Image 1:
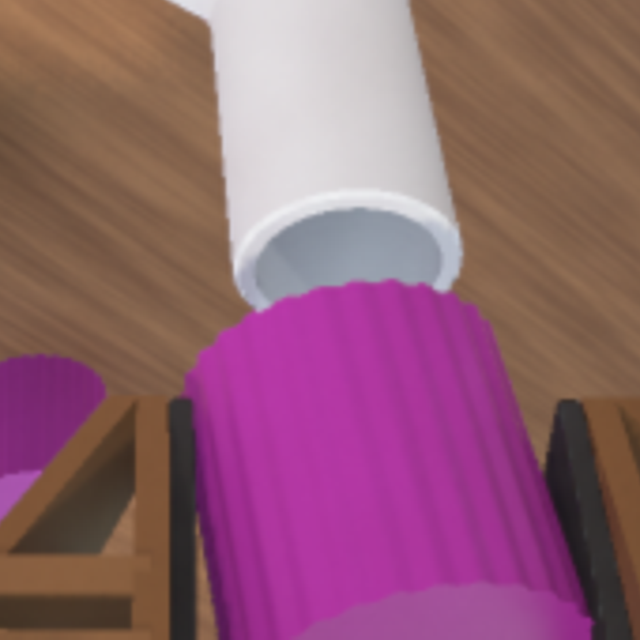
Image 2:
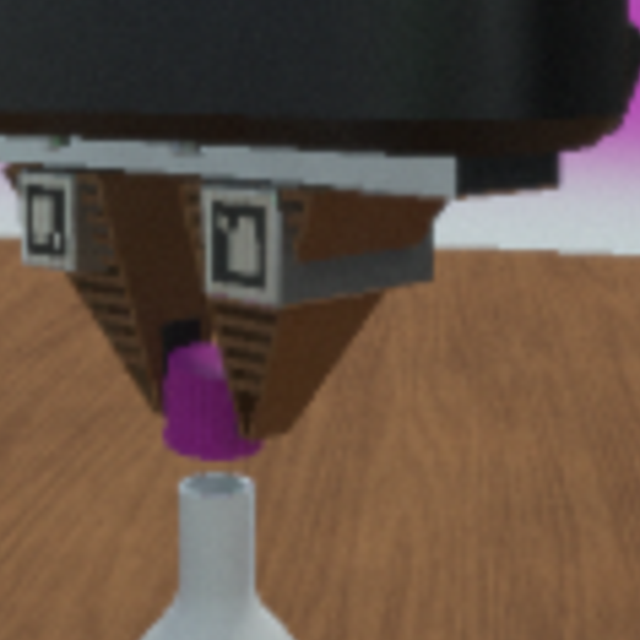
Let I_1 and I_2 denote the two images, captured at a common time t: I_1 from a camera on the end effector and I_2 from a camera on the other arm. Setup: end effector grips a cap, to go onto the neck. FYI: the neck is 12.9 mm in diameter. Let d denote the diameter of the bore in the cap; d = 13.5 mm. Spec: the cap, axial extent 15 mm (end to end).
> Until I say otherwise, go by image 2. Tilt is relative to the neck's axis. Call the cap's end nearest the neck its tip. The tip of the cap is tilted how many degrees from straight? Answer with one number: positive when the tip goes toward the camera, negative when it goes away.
-5°
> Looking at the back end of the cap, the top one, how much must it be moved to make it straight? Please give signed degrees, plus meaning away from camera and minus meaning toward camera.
+5°
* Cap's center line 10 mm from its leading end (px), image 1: x=389, y=579
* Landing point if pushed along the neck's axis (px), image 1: x=322, y=261
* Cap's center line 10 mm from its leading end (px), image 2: x=217, y=386
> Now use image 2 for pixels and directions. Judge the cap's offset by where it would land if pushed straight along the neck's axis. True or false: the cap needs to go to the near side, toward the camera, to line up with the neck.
True
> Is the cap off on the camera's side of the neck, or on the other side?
the other side
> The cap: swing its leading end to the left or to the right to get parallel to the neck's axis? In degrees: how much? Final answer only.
Right, 4°
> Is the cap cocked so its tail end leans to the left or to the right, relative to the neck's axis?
Right
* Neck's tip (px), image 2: x=216, y=484
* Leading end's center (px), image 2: x=213, y=441
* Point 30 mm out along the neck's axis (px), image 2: x=215, y=310
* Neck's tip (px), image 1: x=348, y=267
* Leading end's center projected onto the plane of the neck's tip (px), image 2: x=213, y=481
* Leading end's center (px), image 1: x=338, y=380
